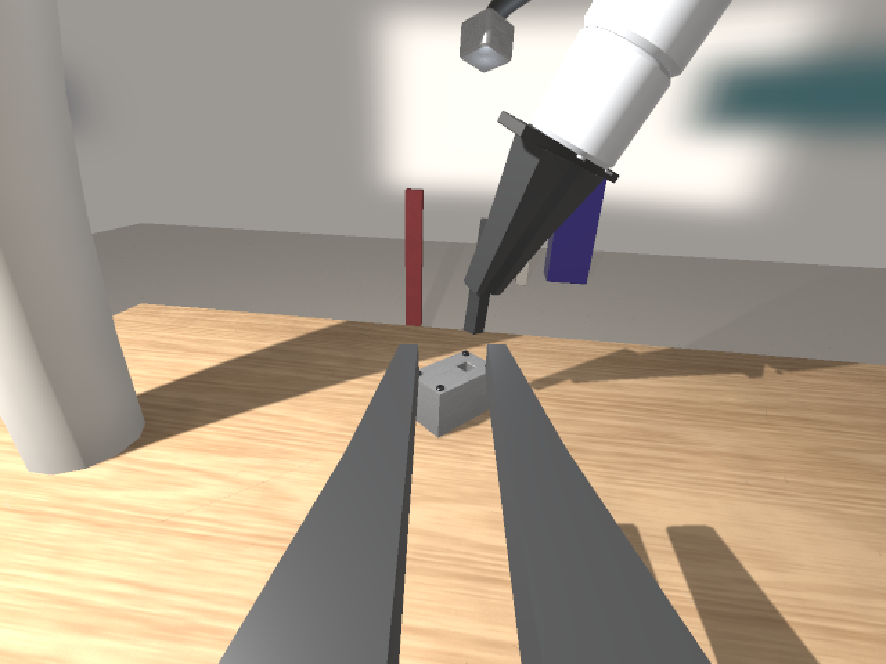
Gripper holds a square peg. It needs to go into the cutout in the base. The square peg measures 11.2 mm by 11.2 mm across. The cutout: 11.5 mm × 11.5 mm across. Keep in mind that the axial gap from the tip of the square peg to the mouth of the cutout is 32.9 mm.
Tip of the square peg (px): (473, 331)
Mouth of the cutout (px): (466, 366)
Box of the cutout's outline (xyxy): [456, 361, 476, 371]
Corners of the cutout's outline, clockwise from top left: (456, 366), (466, 361), (476, 367), (466, 371)
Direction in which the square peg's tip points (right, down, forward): [-0.13, 0.93, 0.34]
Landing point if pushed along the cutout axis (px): (470, 367)
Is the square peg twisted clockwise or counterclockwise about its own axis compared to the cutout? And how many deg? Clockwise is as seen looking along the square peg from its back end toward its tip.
Can't tell exactly from this view: somewhere between 39° clockwise and 5° counterclockwise. A closer look or another angle would help.
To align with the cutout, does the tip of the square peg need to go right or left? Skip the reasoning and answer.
Left
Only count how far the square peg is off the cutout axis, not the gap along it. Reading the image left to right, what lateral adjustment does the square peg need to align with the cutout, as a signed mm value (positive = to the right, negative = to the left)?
-3.7 mm
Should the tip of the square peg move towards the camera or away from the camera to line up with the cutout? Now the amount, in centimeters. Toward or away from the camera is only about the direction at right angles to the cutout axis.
Unclear from this view: probably between 0.40 cm towards and 0.60 cm away. A closer look or another angle would help.
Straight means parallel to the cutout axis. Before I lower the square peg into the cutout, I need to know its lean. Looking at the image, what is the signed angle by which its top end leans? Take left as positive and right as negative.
-5°
